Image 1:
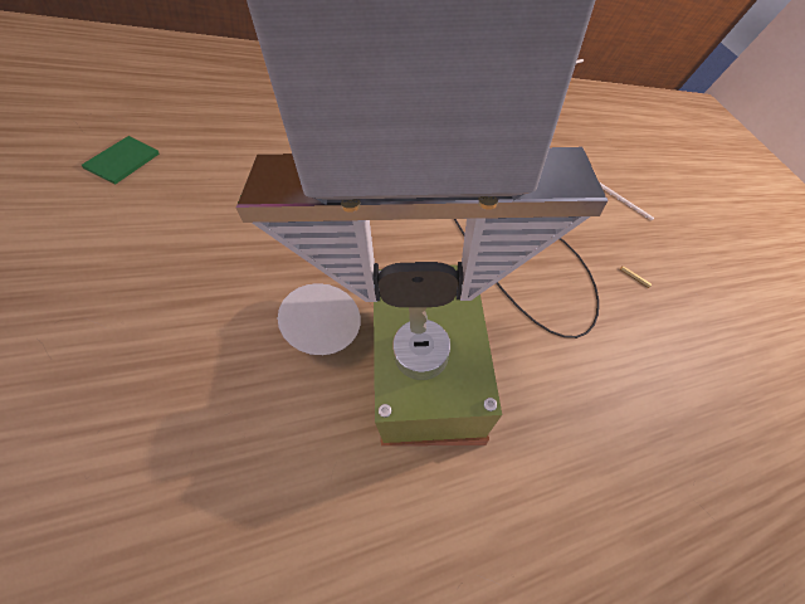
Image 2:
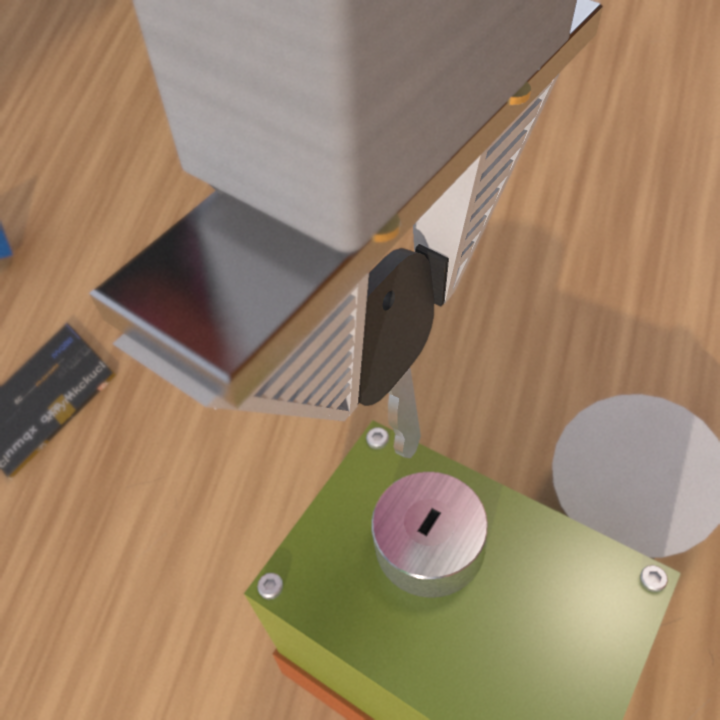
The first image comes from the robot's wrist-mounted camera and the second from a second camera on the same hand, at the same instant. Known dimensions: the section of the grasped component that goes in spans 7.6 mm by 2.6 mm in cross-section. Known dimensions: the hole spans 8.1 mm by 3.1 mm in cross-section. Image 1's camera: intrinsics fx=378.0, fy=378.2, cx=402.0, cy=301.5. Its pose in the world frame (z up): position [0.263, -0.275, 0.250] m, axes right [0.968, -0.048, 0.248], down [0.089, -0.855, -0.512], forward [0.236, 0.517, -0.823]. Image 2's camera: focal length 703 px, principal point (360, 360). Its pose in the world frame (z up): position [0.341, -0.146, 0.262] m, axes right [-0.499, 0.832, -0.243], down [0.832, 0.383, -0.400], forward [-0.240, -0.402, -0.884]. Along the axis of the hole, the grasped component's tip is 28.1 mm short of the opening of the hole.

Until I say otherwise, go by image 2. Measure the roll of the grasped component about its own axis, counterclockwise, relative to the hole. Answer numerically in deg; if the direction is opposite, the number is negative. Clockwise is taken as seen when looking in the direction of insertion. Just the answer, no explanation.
-3
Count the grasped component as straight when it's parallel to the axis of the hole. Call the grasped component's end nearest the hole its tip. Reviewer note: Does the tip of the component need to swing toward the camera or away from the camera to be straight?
The tip needs to swing 3° away from the camera.
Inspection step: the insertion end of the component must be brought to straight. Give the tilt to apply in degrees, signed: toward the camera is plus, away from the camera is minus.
-3°
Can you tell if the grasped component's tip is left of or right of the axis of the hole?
left
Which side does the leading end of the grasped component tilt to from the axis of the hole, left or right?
right
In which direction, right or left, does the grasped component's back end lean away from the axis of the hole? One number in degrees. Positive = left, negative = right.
4
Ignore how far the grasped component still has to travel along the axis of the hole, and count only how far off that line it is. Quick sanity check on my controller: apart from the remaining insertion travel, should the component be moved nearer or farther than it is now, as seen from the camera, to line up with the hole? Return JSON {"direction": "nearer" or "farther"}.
{"direction": "nearer"}
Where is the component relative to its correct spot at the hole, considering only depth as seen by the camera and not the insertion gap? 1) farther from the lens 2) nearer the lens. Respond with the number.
1
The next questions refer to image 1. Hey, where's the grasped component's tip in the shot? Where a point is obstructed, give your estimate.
(418, 331)
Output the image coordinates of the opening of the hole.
(421, 344)
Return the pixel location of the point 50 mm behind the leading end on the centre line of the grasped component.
(417, 277)
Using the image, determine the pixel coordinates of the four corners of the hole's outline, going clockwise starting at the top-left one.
(413, 341), (428, 341), (429, 346), (414, 347)
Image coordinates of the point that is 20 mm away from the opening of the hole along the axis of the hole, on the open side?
(421, 327)
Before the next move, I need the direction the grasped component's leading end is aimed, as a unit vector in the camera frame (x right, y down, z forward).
[0.05, 0.44, 0.90]
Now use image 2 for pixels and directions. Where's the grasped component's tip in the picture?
(408, 452)
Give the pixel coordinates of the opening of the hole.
(429, 522)
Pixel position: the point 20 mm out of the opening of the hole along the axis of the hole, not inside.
(428, 486)
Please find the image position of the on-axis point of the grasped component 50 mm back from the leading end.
(382, 304)
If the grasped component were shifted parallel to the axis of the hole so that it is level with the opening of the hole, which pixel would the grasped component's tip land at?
(412, 505)
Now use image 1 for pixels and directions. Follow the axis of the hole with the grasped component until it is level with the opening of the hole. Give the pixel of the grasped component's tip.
(418, 355)
